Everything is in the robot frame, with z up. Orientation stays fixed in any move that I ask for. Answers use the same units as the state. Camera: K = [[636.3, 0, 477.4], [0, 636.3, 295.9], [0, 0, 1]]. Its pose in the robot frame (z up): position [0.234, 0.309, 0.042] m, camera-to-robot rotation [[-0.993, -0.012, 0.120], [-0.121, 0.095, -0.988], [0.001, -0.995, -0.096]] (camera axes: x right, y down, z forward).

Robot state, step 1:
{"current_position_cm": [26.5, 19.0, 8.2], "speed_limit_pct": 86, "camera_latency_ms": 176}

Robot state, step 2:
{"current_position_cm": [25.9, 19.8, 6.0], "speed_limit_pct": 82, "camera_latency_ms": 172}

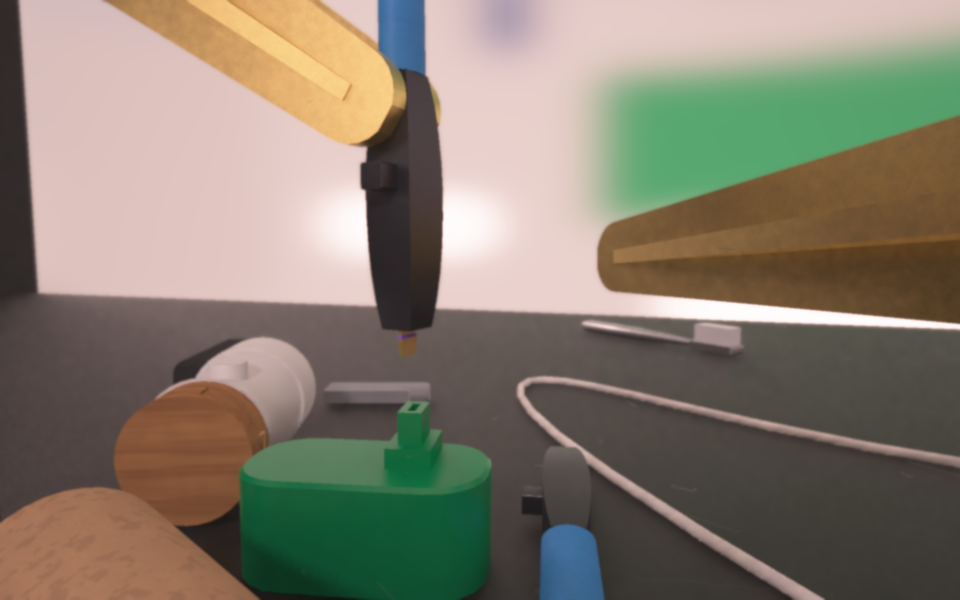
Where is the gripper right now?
[25.9, 19.8, 6.0]

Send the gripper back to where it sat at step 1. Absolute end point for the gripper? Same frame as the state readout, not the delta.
[26.5, 19.0, 8.2]
